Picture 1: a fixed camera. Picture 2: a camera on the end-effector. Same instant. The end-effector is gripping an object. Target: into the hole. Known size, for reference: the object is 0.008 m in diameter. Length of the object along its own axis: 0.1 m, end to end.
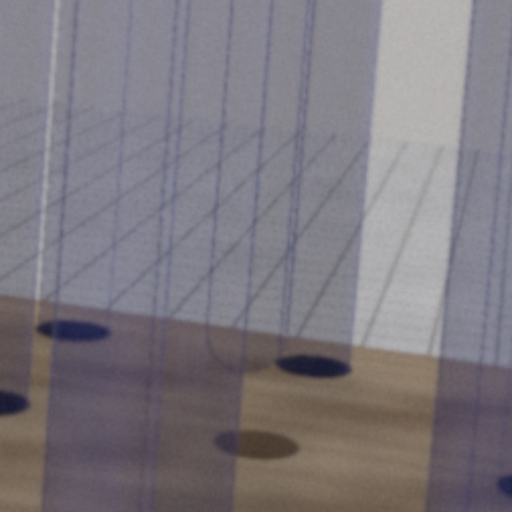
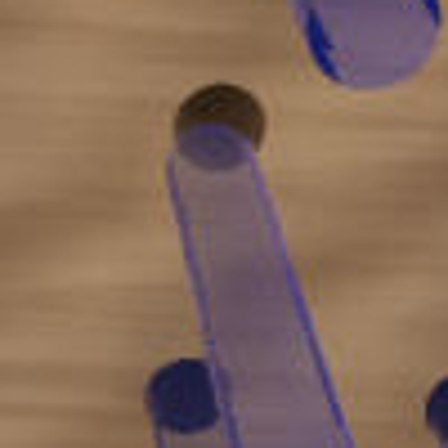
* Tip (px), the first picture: (243, 370)
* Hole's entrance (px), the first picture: (256, 444)
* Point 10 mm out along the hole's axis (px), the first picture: (264, 345)
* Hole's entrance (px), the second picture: (219, 128)
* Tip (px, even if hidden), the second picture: (207, 153)
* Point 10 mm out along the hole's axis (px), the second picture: (232, 170)
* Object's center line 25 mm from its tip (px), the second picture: (241, 276)
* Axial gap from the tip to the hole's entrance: 7.1 mm
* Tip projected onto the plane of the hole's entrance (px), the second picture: (198, 124)
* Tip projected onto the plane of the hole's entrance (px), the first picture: (238, 440)
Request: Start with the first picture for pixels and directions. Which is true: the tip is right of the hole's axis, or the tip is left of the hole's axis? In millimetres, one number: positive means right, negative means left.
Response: -1.8
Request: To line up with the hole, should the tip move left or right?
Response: Right
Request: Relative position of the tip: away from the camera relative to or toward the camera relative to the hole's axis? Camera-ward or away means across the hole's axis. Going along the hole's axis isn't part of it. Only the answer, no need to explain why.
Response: Away
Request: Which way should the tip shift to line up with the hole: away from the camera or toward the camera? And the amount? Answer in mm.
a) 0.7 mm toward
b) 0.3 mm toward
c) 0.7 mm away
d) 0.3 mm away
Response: a
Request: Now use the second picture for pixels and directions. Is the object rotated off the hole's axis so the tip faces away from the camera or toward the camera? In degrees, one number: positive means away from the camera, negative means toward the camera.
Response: 0
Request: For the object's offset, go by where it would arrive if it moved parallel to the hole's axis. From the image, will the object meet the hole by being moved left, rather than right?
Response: No
